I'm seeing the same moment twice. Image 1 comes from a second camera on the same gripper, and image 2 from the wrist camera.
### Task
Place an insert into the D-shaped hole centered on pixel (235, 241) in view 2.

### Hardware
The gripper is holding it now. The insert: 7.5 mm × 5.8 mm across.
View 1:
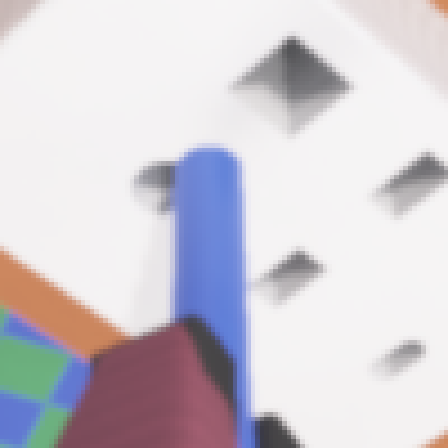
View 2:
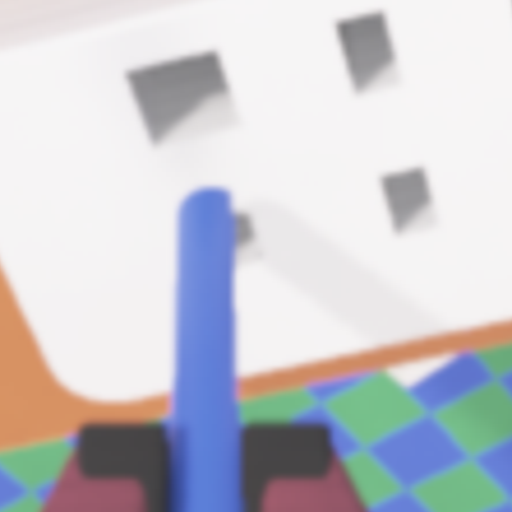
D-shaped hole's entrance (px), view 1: (166,189)
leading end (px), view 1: (209,172)
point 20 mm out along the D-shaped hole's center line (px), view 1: (162,318)
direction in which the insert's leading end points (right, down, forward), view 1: [0.00, -0.57, 0.82]
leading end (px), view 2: (212,215)
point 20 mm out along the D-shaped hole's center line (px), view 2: (238,375)
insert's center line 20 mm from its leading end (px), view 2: (213,352)
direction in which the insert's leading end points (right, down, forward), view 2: [0.00, -0.57, 0.82]
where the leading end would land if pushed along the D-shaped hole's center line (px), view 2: (212,190)
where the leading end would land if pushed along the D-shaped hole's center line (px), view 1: (209,149)

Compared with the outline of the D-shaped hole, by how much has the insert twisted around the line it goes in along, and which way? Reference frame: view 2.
Clockwise, 16°.

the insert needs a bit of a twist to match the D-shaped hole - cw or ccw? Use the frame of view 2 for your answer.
ccw

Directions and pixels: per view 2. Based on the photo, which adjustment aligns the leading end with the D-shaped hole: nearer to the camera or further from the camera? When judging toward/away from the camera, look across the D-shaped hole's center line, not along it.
further

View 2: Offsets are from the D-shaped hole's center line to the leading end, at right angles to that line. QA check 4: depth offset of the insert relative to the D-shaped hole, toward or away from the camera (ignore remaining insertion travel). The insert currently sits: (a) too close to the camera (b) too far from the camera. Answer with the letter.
a
